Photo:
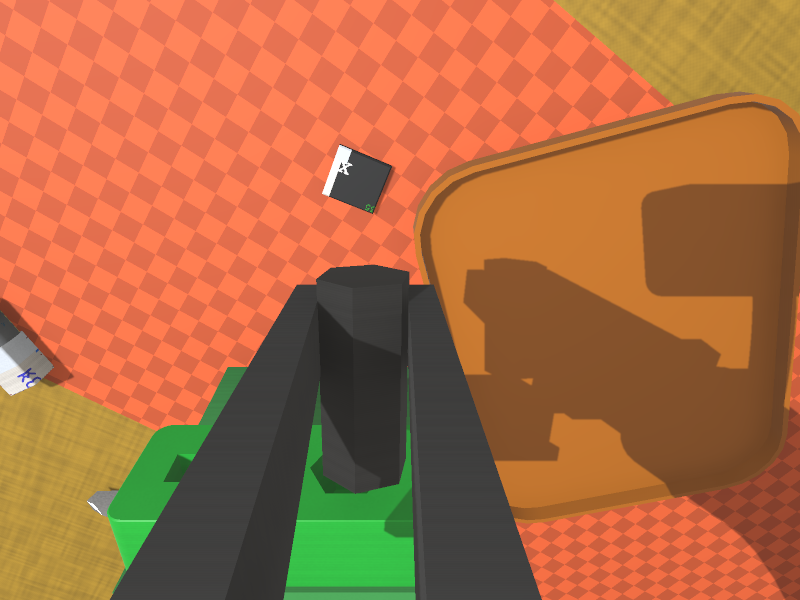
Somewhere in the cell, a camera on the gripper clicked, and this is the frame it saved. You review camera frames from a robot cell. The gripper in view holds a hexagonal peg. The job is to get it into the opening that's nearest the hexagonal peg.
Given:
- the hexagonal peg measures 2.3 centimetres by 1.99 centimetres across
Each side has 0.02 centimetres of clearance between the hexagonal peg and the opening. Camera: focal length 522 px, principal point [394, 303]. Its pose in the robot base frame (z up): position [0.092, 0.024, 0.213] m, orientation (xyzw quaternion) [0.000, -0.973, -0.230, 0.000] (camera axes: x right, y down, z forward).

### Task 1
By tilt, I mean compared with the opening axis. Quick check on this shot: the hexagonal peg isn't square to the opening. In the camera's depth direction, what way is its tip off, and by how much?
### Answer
Toward the camera, 9°
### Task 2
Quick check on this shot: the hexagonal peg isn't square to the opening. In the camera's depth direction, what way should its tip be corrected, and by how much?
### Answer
Away from the camera, 9°
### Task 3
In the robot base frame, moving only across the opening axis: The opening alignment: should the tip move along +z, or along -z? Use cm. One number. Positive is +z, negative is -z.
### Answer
-1.4
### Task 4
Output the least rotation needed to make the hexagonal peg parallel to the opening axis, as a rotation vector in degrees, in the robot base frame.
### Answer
[-9, 0, 1]
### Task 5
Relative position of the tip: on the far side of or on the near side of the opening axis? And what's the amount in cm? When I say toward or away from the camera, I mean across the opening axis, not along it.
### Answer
Near side, 1.4 cm
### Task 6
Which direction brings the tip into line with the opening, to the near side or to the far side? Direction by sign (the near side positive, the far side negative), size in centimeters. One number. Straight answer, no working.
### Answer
-1.4
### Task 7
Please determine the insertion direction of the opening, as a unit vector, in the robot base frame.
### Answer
[0.00, 1.00, 0.00]
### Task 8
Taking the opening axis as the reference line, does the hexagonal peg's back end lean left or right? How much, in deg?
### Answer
Right, 1 deg
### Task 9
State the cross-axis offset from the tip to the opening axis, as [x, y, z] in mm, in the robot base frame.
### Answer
[6.1, 0.0, -13.6]
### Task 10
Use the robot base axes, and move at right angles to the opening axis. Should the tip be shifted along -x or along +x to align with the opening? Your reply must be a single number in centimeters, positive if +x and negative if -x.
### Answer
0.6
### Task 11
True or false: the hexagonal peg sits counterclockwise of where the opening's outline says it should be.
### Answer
True.
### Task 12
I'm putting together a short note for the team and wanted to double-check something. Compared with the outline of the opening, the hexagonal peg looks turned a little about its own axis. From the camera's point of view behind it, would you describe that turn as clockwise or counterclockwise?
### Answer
Counterclockwise
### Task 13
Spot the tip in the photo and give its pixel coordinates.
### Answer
[365, 466]
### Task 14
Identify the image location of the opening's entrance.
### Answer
[348, 467]
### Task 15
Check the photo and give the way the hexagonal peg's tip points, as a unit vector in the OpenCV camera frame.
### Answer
[-0.01, 0.95, 0.30]
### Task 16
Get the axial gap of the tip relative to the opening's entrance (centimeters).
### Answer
1.4 cm
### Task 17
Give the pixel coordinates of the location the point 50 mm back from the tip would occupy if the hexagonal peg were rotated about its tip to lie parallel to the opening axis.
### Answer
[360, 297]
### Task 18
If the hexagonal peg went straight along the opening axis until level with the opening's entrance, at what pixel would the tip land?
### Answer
[366, 503]
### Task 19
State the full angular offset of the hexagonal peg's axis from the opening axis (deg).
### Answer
9 deg
